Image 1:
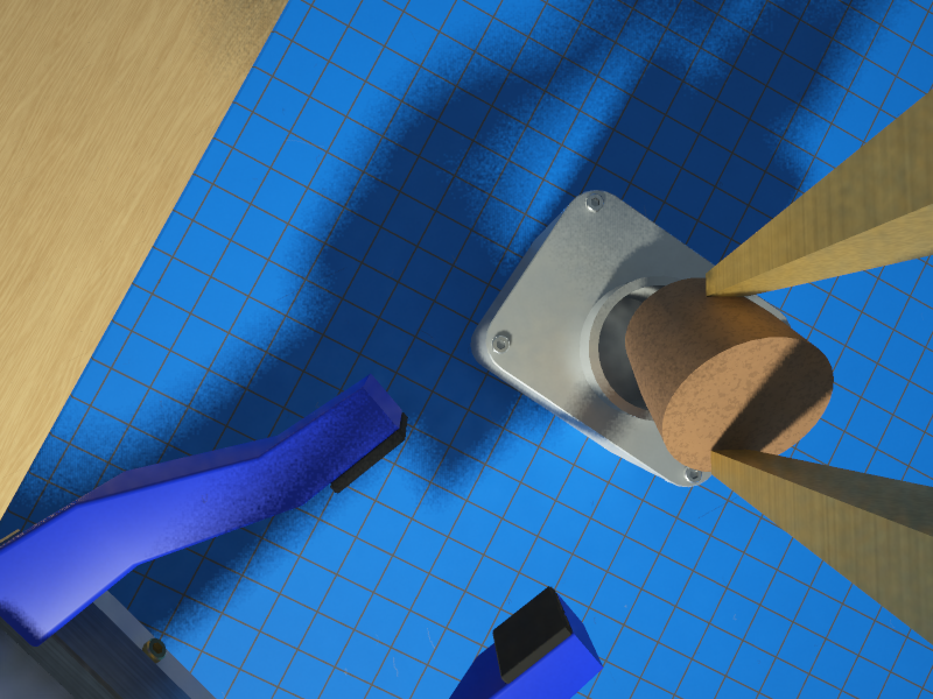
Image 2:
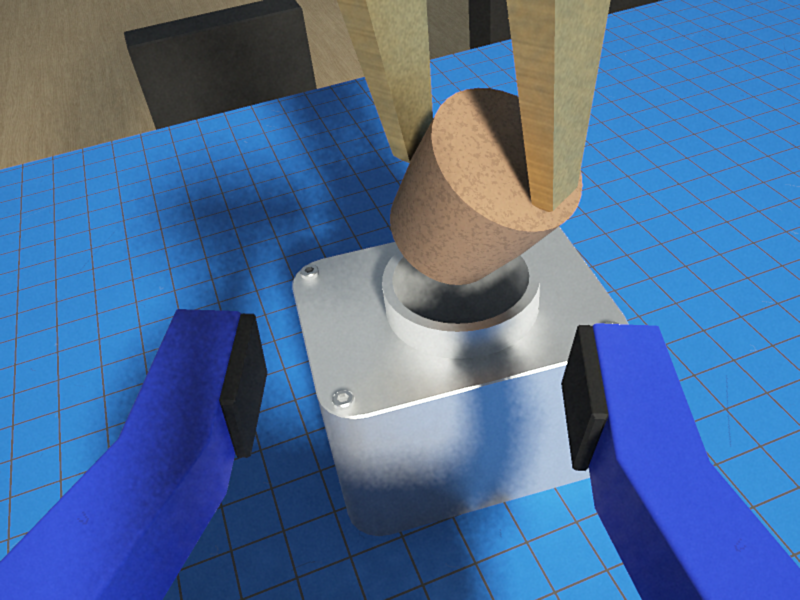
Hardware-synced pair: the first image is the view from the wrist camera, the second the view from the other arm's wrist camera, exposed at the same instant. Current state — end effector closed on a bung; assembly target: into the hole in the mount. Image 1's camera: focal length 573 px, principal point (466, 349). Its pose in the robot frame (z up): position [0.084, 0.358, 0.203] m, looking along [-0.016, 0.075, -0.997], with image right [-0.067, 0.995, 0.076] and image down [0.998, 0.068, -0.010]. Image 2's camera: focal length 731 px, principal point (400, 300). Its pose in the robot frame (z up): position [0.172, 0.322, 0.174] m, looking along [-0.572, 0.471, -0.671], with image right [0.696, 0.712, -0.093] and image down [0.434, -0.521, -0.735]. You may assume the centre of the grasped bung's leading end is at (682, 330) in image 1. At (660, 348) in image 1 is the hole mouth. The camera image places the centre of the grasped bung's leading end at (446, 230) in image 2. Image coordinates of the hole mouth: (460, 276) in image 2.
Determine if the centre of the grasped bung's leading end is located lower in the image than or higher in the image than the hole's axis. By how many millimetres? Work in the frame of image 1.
Higher, 4 mm
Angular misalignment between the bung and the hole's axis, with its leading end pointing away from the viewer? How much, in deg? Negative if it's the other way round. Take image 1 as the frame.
-1
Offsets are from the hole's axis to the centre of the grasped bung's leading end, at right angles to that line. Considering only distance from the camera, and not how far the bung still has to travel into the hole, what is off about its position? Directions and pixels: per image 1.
It is too far from the camera
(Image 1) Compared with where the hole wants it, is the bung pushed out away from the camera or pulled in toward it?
Pushed out
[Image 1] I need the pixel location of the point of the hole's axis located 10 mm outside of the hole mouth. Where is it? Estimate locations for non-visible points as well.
(677, 347)
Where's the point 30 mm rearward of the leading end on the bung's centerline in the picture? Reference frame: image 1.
(746, 409)
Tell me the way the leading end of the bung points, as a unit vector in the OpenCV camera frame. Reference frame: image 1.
[-0.11, -0.55, 0.83]
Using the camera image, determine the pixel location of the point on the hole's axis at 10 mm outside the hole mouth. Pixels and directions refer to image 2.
(458, 243)
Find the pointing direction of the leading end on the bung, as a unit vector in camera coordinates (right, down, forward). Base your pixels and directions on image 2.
[-0.37, 0.41, 0.83]
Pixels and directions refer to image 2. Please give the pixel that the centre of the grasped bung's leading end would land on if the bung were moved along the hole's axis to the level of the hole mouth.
(448, 268)
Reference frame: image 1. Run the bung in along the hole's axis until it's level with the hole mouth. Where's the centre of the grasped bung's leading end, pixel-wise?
(662, 332)
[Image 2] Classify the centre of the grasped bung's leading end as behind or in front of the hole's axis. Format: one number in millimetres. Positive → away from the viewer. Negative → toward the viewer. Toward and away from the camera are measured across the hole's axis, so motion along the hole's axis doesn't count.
3
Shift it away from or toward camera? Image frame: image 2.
Toward
